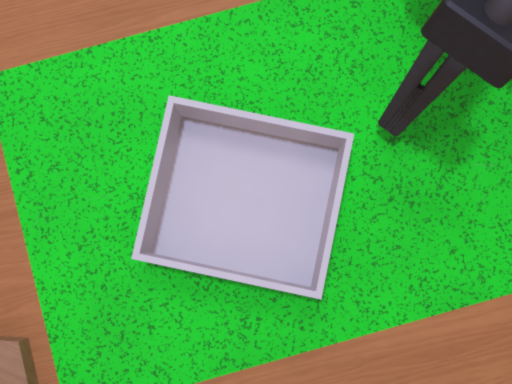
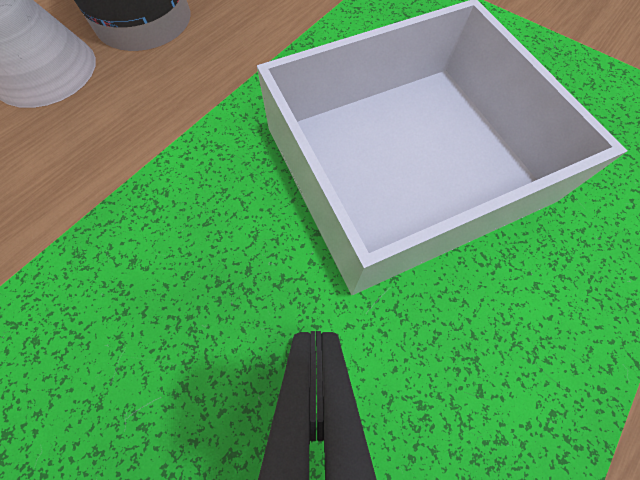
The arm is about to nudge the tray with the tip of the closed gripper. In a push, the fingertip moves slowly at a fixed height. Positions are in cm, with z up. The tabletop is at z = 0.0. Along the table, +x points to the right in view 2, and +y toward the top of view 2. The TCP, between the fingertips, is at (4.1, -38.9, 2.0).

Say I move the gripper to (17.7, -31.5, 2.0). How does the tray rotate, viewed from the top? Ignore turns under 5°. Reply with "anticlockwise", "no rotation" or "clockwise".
no rotation

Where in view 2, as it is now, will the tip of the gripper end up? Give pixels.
(613, 172)
